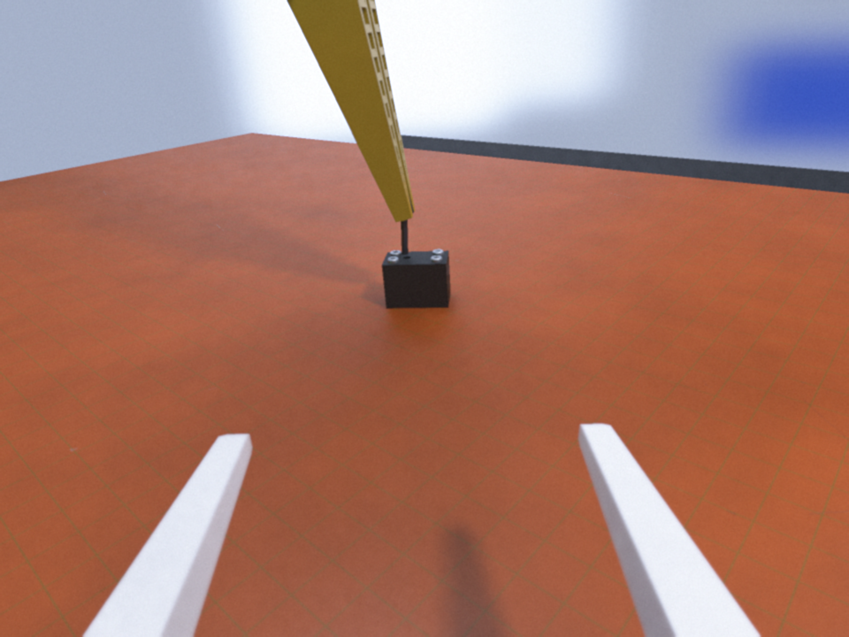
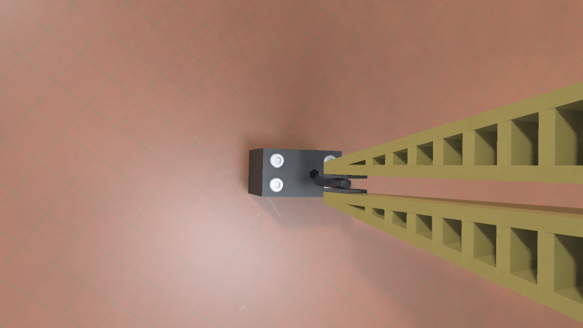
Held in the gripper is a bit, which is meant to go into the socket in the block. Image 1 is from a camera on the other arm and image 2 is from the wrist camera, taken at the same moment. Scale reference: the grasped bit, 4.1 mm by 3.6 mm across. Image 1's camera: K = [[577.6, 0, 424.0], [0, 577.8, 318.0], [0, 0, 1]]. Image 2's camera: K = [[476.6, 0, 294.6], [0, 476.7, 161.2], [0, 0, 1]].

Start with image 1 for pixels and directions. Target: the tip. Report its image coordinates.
(404, 253)

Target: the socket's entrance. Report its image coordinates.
(406, 257)

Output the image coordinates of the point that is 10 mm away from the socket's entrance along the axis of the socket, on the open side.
(405, 239)

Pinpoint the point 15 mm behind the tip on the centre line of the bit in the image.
(404, 227)

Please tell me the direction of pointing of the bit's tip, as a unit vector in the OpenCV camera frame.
[0.01, 0.89, 0.45]

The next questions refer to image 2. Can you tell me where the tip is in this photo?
(318, 180)

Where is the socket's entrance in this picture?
(314, 174)

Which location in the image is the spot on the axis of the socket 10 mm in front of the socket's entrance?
(323, 175)

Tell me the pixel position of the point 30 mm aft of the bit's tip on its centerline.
(343, 183)

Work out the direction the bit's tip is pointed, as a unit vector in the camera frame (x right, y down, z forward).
[-0.26, 0.01, 0.97]

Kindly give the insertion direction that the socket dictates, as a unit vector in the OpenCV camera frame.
[-0.31, 0.01, 0.95]

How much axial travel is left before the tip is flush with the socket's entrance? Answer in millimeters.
1 mm

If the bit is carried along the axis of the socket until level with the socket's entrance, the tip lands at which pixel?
(317, 180)

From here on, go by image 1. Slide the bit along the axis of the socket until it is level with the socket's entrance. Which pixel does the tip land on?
(405, 255)

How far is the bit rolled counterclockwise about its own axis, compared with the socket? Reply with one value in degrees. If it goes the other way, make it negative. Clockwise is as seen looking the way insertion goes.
0.7

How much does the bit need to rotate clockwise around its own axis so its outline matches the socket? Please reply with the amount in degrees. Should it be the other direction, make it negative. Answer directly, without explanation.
0.7

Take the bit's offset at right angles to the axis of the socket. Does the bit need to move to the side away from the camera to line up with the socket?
No

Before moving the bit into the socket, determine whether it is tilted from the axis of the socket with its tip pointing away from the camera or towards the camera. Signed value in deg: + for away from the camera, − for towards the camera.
0.4

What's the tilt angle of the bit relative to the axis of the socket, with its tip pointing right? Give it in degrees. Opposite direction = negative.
-3.3

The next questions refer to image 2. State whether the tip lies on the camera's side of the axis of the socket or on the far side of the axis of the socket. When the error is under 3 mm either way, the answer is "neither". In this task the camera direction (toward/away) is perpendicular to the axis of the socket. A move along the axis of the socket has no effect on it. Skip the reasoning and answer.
neither

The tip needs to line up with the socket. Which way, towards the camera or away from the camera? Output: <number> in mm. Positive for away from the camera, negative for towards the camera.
-1
